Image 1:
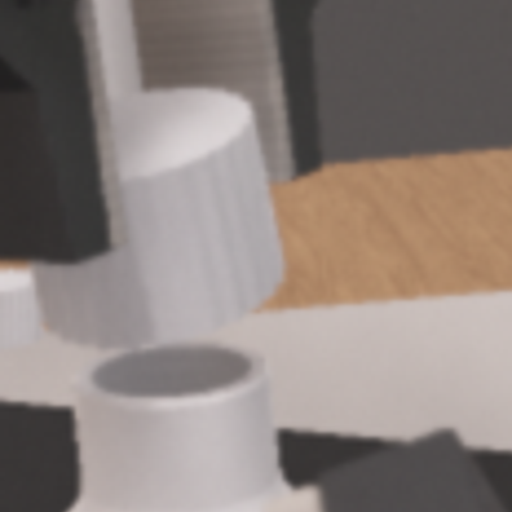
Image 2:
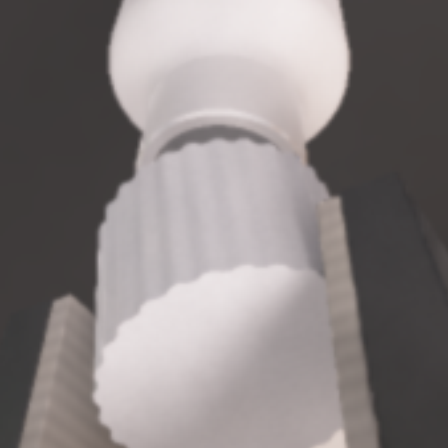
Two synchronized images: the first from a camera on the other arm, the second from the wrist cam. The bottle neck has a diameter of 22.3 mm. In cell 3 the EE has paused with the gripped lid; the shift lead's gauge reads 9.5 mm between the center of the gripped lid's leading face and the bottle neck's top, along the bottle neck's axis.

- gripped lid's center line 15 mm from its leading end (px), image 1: (134, 165)
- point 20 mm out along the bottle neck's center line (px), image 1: (154, 196)
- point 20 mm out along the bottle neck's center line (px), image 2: (212, 317)
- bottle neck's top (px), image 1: (170, 370)
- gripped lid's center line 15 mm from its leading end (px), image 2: (238, 345)
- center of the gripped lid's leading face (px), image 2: (218, 237)
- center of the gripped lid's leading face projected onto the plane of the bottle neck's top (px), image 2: (222, 178)
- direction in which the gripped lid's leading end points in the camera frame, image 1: [0.22, 0.94, 0.25]
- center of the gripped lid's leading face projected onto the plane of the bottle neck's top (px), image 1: (170, 370)

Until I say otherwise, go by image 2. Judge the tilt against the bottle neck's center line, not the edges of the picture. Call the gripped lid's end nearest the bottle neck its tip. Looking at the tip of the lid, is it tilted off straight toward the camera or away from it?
Away

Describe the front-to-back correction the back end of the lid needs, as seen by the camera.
Leaning away from the camera
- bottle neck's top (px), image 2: (221, 179)
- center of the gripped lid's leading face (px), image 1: (162, 288)

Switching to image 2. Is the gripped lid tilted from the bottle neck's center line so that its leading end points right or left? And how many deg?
left, 10°

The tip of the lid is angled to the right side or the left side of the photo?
It is angled to the left side.

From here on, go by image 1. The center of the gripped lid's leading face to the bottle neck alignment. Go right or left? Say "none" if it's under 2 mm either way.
none
